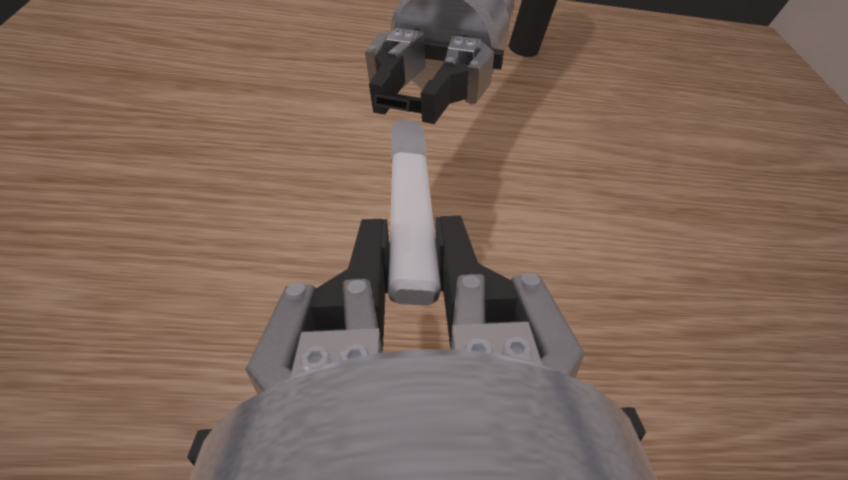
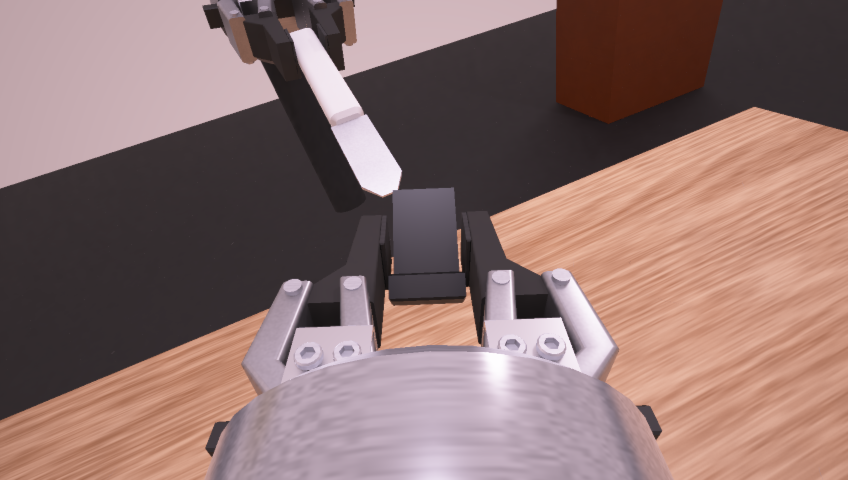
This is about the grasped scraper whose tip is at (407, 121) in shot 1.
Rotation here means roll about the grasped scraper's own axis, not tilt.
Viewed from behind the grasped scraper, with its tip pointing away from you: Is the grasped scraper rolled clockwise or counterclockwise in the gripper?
clockwise

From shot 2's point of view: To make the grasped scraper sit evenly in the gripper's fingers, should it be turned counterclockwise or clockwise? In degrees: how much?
clockwise, 8°
